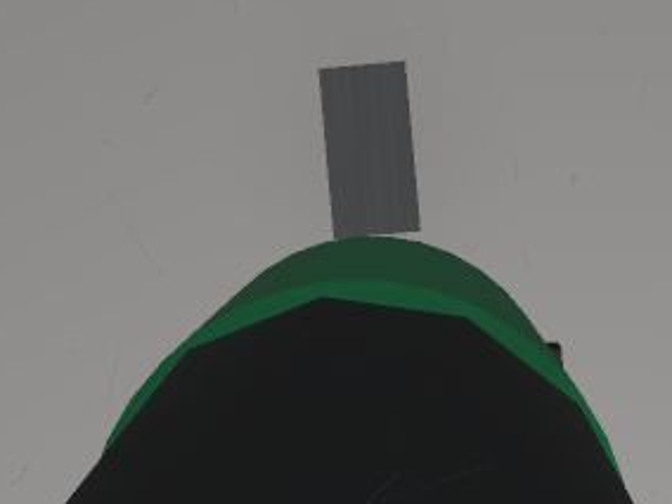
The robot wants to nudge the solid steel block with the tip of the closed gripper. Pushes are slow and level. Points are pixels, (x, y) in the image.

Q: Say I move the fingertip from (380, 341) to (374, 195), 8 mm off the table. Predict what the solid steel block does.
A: It slides along with almost no turn.
